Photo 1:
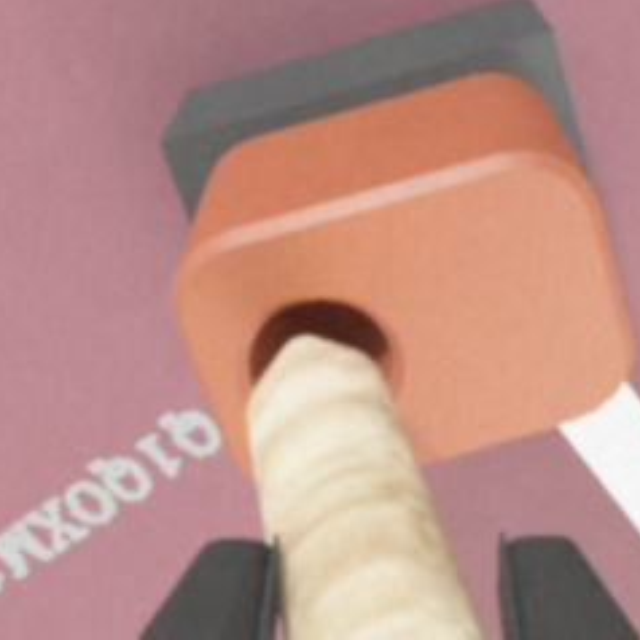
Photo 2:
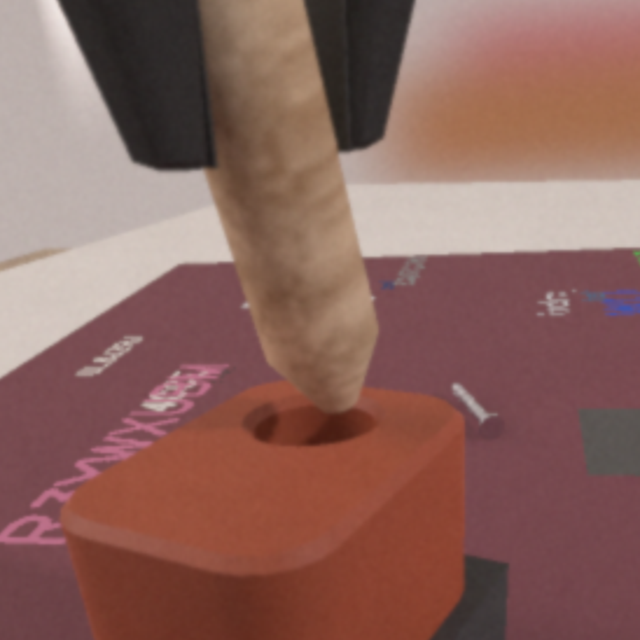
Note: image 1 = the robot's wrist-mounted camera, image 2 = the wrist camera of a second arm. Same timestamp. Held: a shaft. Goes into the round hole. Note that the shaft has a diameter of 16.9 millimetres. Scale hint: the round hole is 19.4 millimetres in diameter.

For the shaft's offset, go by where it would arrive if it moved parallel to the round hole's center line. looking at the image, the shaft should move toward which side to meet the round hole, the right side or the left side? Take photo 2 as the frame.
the left side

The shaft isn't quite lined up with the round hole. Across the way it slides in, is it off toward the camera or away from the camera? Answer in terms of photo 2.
toward

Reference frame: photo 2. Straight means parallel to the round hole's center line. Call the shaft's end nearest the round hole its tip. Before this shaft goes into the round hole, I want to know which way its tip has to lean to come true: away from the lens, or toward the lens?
Toward the lens

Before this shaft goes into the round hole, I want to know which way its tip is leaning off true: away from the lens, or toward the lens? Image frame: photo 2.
Away from the lens

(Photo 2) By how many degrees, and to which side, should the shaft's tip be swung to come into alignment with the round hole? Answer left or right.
10 degrees, left

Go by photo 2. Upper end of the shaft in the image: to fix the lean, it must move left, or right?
right
